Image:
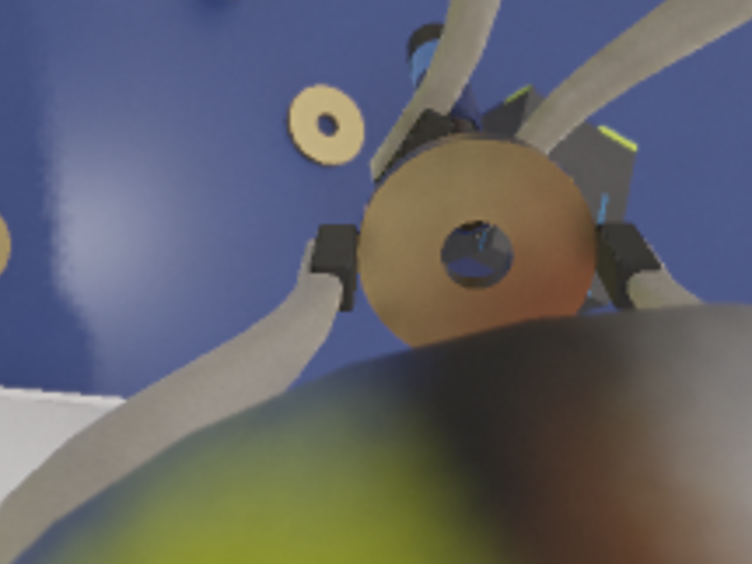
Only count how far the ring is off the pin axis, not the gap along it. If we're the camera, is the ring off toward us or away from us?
away from us
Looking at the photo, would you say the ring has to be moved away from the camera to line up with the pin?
No
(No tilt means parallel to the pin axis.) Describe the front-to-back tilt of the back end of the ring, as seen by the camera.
Leaning toward the camera
